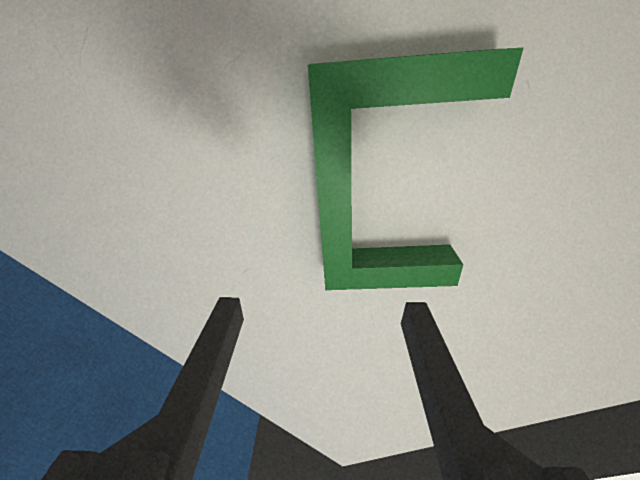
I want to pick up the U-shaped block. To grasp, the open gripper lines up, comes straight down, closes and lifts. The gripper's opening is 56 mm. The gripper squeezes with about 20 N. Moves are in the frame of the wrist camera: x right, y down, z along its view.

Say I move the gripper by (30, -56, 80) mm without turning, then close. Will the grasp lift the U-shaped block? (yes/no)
no
